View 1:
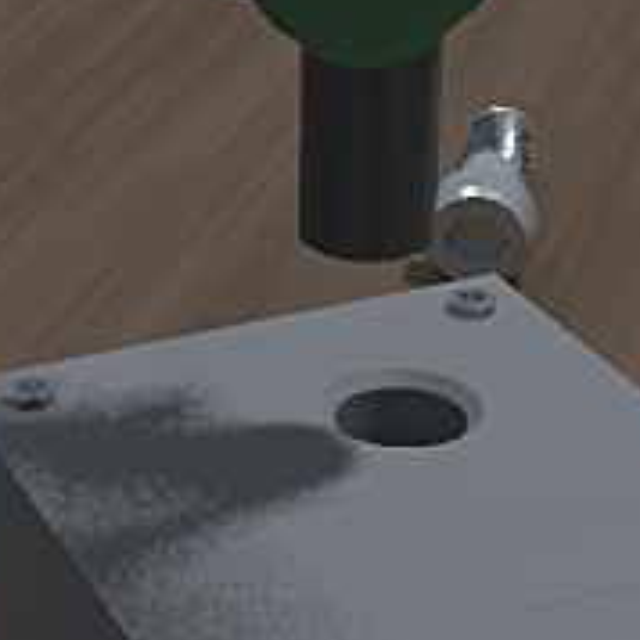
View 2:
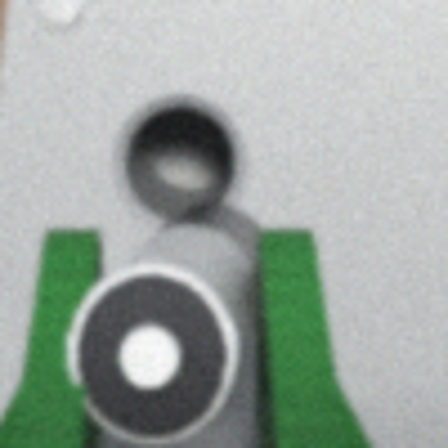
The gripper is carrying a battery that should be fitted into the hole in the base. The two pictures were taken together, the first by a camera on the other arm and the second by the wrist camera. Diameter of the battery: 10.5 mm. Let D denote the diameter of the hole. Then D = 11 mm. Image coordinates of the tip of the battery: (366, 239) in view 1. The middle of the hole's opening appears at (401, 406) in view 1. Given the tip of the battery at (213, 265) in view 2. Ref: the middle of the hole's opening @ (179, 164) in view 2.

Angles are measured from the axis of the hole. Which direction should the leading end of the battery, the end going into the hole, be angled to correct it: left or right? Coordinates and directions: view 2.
left
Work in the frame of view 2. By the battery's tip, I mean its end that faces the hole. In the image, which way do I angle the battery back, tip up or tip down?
Tip up
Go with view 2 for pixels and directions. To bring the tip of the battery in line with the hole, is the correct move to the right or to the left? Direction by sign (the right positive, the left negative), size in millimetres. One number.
-4
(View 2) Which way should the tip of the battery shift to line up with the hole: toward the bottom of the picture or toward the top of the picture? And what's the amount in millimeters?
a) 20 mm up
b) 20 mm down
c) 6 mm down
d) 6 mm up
d
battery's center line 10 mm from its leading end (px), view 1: (370, 116)
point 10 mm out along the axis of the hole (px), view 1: (405, 299)
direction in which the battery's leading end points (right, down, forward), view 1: [0.04, 0.91, 0.41]
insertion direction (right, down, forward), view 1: [0.04, 0.88, 0.47]
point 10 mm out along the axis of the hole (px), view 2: (174, 175)
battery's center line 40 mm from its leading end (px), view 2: (159, 343)
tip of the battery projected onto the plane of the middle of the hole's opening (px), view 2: (218, 234)
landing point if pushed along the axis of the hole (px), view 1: (359, 446)
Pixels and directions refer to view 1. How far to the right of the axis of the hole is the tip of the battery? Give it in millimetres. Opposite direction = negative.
-3
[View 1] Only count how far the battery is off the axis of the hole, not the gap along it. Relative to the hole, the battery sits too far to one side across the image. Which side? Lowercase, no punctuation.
left
